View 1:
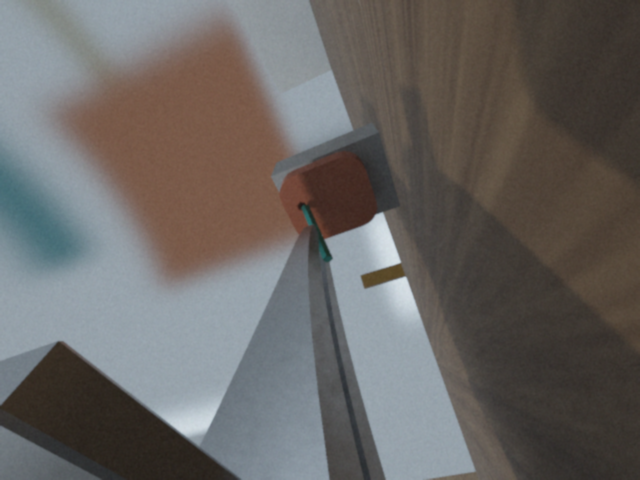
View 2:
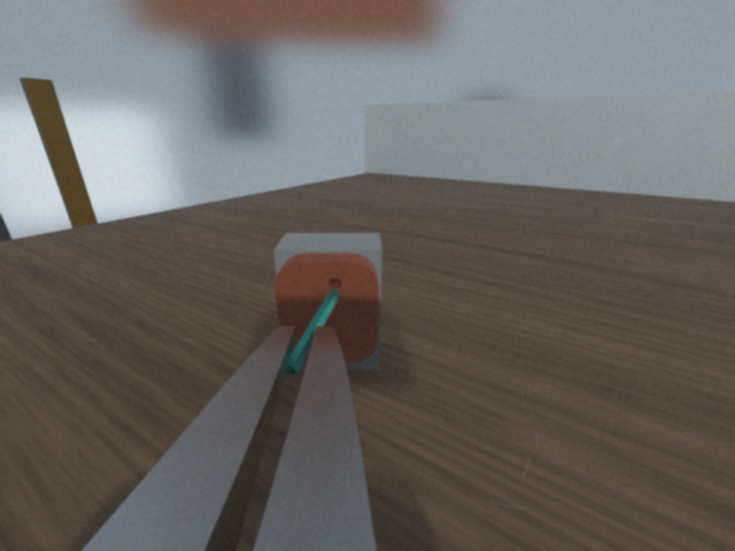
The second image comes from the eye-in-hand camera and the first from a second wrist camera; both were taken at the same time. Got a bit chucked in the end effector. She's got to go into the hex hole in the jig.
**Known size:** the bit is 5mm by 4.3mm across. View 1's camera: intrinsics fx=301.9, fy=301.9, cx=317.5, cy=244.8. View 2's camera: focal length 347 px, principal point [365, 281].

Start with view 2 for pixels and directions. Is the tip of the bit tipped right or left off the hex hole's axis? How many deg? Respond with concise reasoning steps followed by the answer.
Tip at [335, 292]
30 mm back along its center line: [304, 345]
If it were straight, that would be at [327, 333]
The difference has a component of 21.5 px left
At about 3.09 px/mm, that's 21.5 / 3.09 = 7.0 mm
Its back end leans asin(7.0 / 30) = 13° that way, so its tip points right
Answer: Right, 13 degrees
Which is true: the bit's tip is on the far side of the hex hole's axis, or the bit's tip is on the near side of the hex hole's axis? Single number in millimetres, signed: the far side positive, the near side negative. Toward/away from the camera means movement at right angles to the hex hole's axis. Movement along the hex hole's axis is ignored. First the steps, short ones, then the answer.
View 2: tip at [335, 292], hex hole at [335, 284]
View 1: tip at [305, 207], hex hole at [302, 206]
Let g be the gap along the axis, d the offset away from view 2's camera, and s the offset to the right in view 2
s ≈ 0.6 mm
In view 2 it looks 3.3 mm out along the axis: 0.42 g + 0.91 d = 3.3
In view 1 it looks 0.4 mm out along the axis: 0.43 g - 0.28 d - 0.86 s = 0.4
Solving: g = 3.5 mm, d = 2.0 mm
Answer: 2.0
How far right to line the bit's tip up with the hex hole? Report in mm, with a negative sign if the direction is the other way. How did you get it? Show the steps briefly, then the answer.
Tip at [335, 292], hex hole at [335, 284]
Gap along the axis ≈ 3.5 mm
Pushed straight in, it lands at [335, 289]
Its miss has a component of 1.6 px right
Scale that way ≈ 2.47 px/mm
Offset = 1.6 / 2.47 = 0.6 mm
Answer: -0.6
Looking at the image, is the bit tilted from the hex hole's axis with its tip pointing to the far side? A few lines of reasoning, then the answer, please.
Tip at [335, 292]
30 mm back along its center line: [304, 345]
If it were straight, that would be at [327, 333]
The difference has a component of 18.9 px to the far side
At about 2.57 px/mm, that's 18.9 / 2.57 = 7.4 mm
Its back end leans asin(7.4 / 30) = 14° that way, so its tip points to the near side
Answer: No
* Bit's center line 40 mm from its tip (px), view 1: [327, 258]
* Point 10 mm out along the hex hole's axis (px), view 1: [301, 214]
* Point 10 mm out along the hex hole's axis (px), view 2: [333, 295]
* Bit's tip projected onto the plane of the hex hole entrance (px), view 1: [305, 204]
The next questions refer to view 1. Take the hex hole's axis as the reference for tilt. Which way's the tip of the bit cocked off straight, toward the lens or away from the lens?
Toward
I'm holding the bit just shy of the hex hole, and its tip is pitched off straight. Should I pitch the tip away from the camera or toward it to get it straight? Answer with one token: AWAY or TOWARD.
AWAY
